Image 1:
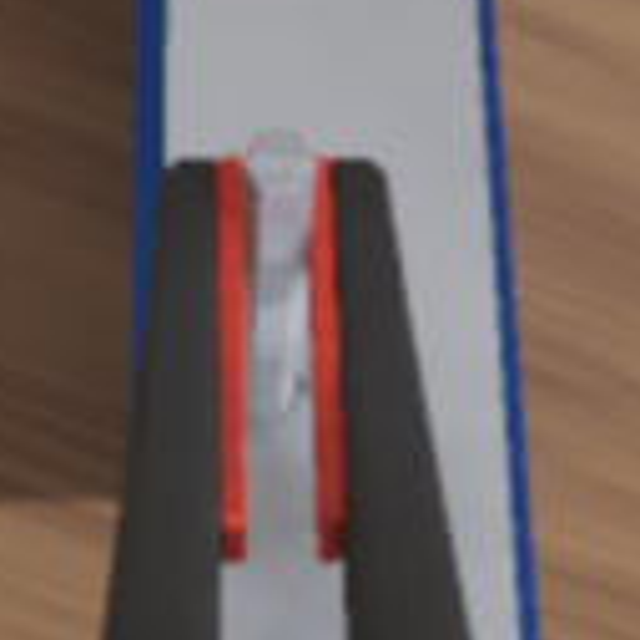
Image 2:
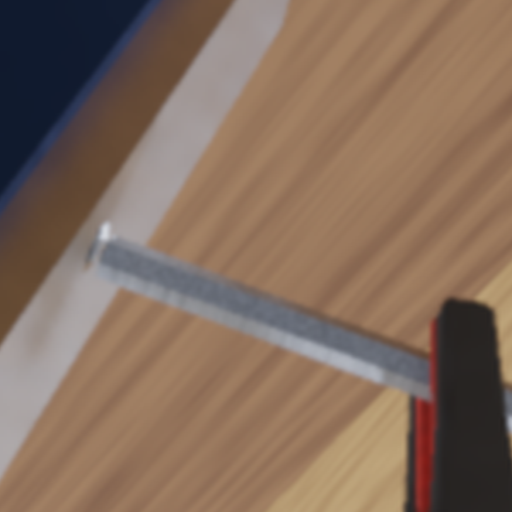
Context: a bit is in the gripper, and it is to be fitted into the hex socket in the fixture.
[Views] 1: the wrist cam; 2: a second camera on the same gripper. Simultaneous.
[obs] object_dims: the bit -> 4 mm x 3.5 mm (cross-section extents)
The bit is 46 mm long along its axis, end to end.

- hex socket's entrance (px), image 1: (272, 386)
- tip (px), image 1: (265, 396)
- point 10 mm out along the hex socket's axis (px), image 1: (280, 350)
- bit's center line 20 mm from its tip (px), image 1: (270, 310)
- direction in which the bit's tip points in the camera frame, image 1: [0.00, 0.52, 0.86]
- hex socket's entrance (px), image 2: (96, 247)
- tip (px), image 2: (104, 255)
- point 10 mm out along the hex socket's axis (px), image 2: (199, 290)
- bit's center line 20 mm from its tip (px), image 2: (315, 334)
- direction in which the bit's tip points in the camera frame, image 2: [-0.94, -0.34, 0.03]
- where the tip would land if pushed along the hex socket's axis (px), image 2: (92, 250)
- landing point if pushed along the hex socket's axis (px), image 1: (265, 400)

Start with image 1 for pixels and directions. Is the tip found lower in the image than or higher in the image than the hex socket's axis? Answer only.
lower

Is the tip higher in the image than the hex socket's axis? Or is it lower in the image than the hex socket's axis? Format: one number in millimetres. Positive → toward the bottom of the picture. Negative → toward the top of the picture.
+1.0

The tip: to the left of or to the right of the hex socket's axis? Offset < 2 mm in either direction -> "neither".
neither

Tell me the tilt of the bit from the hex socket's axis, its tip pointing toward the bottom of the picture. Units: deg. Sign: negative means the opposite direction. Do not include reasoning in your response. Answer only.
+2

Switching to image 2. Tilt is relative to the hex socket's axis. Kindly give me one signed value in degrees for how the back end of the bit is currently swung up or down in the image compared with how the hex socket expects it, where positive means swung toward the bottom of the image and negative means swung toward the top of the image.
-3°

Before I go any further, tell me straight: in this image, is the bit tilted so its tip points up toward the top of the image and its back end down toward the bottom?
No
